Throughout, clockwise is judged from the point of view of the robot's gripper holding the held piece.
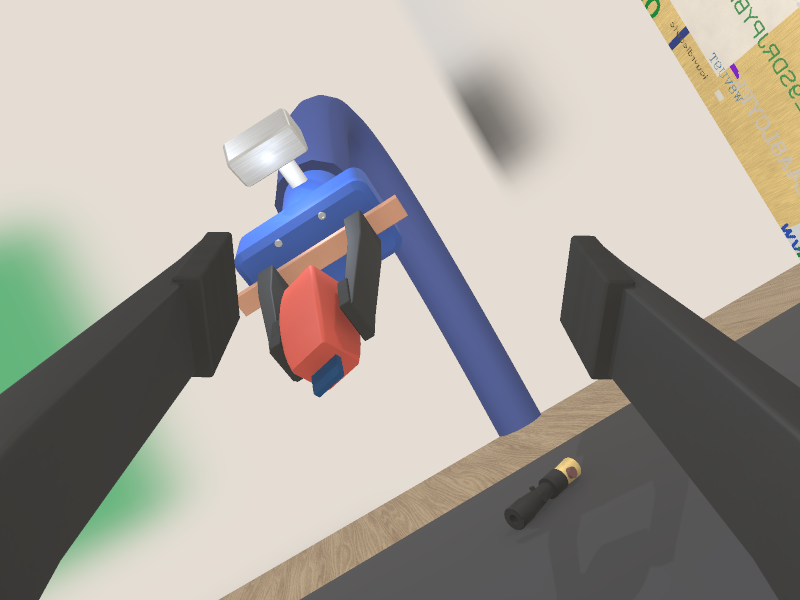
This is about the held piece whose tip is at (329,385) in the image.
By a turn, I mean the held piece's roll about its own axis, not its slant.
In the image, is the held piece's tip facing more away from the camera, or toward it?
toward
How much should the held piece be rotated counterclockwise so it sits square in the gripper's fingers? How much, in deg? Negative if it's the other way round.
+16
